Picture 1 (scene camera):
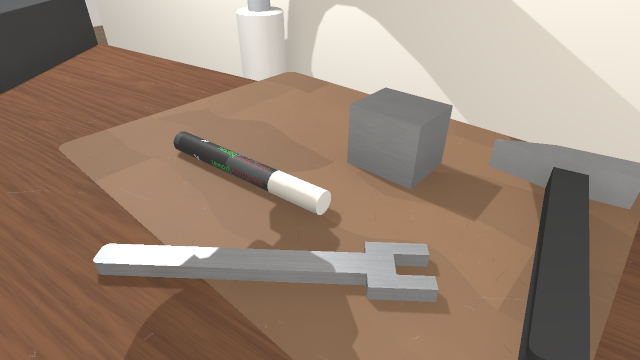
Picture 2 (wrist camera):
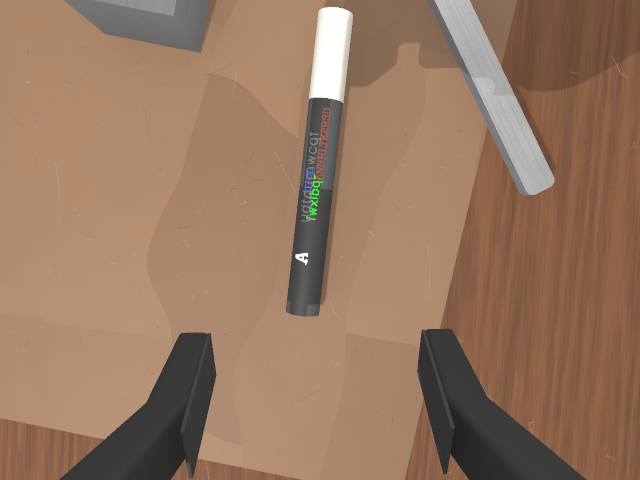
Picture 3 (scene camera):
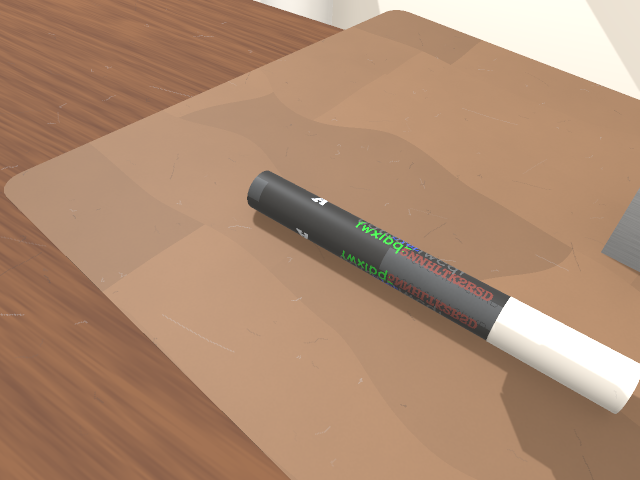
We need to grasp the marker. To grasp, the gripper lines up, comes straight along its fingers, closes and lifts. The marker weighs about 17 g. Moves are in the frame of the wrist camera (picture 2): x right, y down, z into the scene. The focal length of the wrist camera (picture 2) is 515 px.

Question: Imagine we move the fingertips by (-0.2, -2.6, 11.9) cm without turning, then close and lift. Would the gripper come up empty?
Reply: No.

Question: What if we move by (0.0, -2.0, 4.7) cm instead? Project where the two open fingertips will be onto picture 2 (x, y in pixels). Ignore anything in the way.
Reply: (243, 262) and (391, 259)

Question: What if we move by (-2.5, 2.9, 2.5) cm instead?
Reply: (145, 435) and (315, 432)

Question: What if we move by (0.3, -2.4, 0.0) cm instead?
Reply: (227, 254) and (432, 251)

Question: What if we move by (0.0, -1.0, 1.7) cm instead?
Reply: (226, 303) and (406, 300)

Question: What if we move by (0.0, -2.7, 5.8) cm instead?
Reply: (248, 240) and (387, 238)

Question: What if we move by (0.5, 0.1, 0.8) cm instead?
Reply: (241, 349) and (434, 346)

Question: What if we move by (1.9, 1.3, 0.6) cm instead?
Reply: (294, 401) and (490, 398)

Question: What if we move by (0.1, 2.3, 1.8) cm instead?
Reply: (232, 422) and (411, 419)
